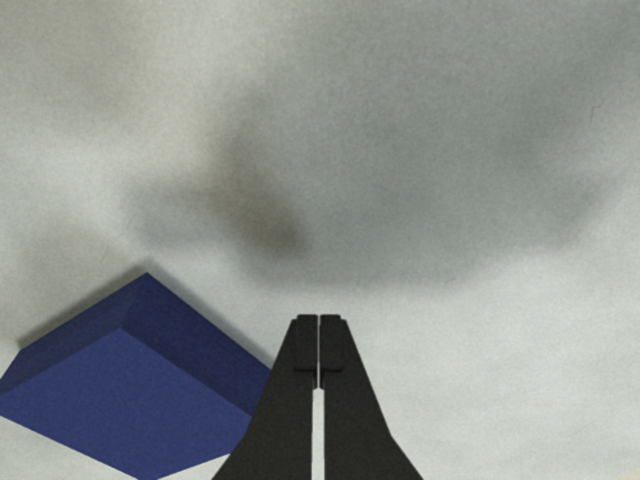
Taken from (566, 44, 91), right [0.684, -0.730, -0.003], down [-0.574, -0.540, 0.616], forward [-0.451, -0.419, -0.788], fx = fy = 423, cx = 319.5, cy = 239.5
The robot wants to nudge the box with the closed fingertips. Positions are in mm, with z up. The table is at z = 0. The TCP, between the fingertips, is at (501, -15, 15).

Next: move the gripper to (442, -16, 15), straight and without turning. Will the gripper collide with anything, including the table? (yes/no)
yes

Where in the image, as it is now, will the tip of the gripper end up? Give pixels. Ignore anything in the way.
(198, 411)

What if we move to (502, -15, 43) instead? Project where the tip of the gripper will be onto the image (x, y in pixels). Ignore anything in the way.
(320, 421)

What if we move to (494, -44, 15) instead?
(369, 379)

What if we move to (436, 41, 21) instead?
(1, 363)

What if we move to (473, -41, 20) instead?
(317, 417)

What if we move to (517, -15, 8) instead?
(358, 275)
